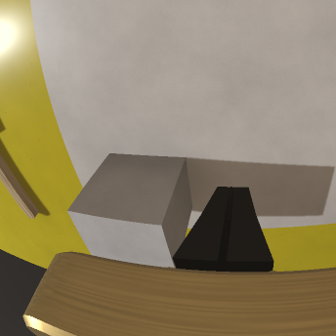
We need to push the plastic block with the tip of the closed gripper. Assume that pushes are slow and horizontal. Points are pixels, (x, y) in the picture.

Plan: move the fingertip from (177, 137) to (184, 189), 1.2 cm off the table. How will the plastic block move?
It slides, and turns clockwise by about 15° (seen from above).
